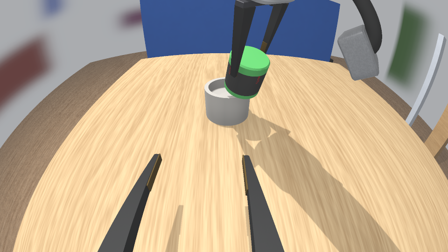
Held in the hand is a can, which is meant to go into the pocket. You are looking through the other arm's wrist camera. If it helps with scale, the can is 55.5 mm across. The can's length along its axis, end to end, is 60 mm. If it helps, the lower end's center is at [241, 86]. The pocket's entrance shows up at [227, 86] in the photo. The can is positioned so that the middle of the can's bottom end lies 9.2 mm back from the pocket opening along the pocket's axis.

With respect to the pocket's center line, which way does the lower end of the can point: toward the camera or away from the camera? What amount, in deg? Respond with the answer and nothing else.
Away, 19°

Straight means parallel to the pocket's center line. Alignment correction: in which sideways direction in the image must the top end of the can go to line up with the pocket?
Left

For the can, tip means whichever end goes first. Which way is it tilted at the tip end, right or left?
left

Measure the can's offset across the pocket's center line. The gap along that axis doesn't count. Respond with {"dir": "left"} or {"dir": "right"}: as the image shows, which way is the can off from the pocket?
{"dir": "right"}

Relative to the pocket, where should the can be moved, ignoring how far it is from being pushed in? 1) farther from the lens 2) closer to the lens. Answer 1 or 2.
1

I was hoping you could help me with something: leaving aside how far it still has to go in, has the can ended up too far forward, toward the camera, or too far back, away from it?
forward

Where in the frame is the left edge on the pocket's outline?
[208, 85]

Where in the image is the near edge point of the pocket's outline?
[226, 95]

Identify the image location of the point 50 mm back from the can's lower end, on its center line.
[249, 61]

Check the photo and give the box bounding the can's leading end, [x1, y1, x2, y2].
[225, 75, 257, 98]

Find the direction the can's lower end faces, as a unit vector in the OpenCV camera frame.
[-0.13, 0.51, 0.85]

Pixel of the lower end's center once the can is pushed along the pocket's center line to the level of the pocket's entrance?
[241, 91]

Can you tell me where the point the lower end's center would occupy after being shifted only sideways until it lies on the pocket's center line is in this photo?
[227, 81]
